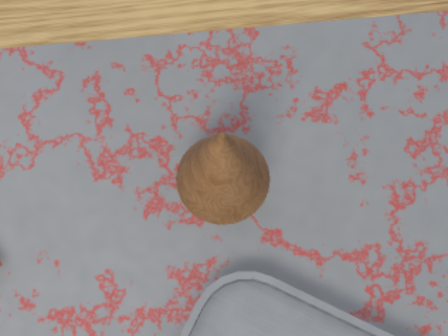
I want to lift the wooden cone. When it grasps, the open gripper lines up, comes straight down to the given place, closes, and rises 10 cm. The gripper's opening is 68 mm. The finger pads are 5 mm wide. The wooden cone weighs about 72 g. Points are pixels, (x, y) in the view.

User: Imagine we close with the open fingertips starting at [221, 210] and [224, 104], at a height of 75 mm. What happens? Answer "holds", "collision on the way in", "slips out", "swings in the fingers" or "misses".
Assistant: holds
